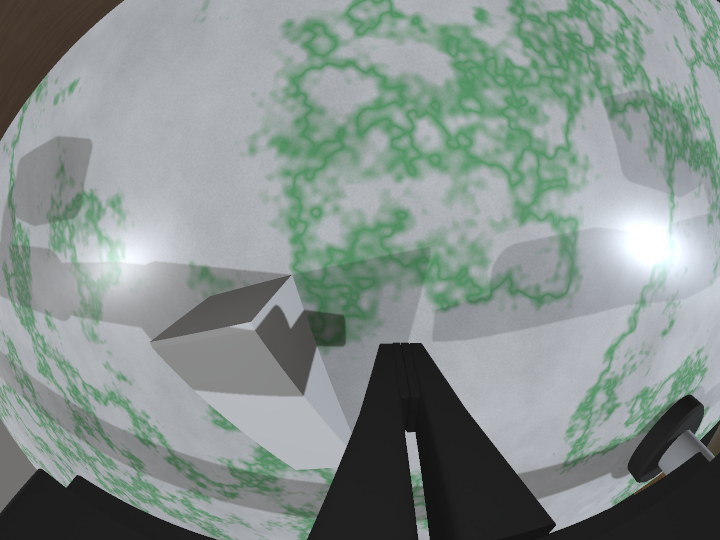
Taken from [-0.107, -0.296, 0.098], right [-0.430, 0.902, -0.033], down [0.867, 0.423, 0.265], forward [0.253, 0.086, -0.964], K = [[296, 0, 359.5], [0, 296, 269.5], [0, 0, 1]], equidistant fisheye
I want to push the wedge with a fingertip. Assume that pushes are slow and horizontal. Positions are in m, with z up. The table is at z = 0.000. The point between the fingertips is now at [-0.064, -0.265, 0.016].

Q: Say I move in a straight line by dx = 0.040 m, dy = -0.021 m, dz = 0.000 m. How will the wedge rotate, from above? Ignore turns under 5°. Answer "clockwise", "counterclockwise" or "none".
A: clockwise
